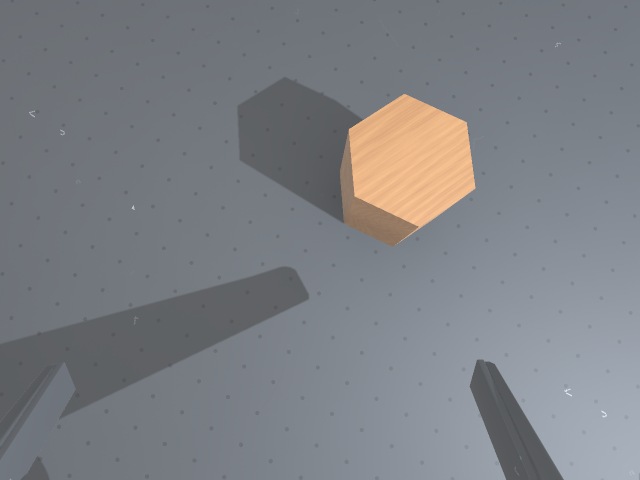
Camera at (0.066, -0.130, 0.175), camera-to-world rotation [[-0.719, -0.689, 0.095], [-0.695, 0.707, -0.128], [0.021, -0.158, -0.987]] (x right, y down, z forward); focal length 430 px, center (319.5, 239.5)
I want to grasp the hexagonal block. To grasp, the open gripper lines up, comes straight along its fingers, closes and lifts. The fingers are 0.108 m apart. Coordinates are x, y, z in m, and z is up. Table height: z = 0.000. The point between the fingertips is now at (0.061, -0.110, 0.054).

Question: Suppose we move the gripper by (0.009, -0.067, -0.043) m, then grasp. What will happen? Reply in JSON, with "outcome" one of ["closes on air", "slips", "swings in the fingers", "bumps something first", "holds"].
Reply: {"outcome": "holds"}
